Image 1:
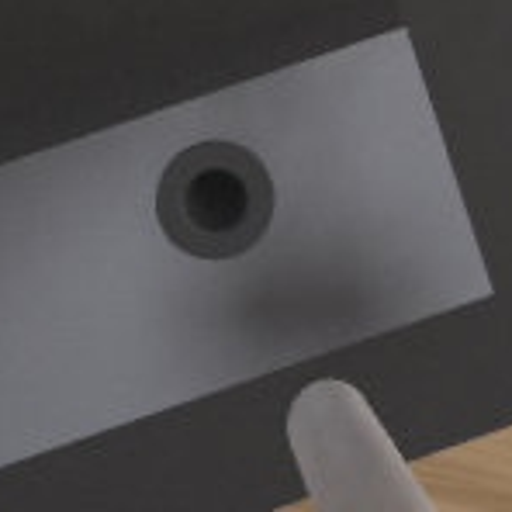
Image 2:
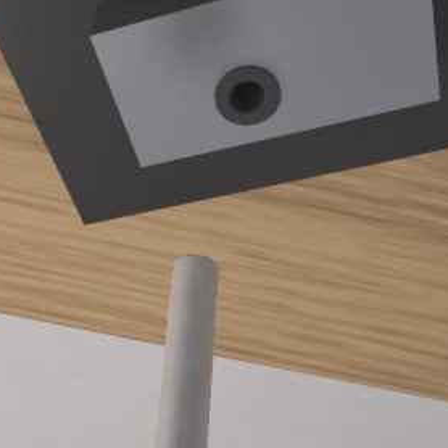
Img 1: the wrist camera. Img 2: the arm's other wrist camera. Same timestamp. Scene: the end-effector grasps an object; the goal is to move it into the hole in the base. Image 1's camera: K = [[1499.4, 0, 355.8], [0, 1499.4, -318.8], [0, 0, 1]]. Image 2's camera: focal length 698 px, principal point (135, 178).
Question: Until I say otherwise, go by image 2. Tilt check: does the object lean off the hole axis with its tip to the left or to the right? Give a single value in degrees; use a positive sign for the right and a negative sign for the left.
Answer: 6

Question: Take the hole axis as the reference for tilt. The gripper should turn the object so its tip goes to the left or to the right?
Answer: So the tip goes to the left.

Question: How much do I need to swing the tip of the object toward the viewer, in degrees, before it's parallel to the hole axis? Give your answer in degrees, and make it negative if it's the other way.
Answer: -18

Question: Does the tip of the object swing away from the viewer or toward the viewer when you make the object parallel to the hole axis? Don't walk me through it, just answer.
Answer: away

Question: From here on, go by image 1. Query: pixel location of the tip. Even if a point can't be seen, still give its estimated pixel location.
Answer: (328, 423)

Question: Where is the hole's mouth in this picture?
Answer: (215, 202)

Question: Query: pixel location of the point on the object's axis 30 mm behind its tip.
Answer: (361, 488)

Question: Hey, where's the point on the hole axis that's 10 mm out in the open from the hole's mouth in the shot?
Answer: (213, 227)

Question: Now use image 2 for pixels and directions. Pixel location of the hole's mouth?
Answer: (247, 97)

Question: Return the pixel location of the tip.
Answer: (196, 264)

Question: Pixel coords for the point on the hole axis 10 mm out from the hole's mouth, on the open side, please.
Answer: (250, 115)

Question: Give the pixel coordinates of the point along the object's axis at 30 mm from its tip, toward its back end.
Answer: (184, 401)

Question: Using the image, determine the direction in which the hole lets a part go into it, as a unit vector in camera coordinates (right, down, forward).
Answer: [0.06, -0.60, 0.80]

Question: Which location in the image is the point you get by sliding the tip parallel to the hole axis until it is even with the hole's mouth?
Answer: (195, 99)

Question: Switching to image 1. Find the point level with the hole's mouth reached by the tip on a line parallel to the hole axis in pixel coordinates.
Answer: (309, 192)

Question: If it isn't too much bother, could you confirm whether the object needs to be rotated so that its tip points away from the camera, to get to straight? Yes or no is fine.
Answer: No
